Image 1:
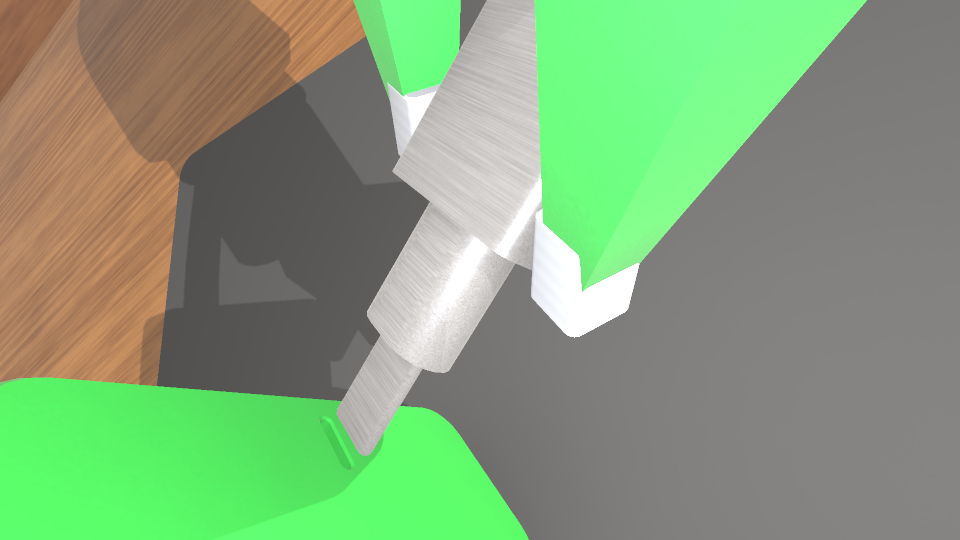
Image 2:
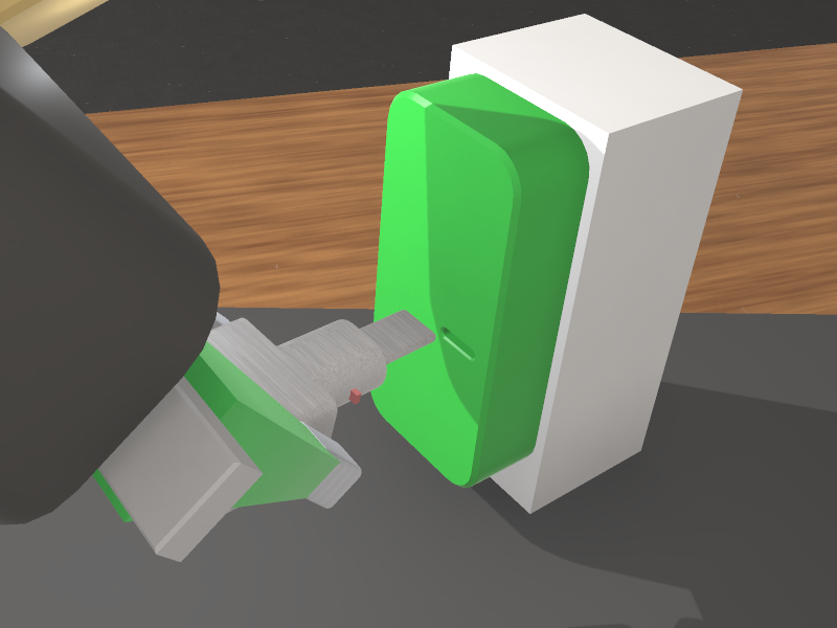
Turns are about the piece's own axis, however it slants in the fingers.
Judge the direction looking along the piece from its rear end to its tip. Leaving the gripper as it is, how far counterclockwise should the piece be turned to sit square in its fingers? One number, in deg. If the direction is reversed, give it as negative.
+2
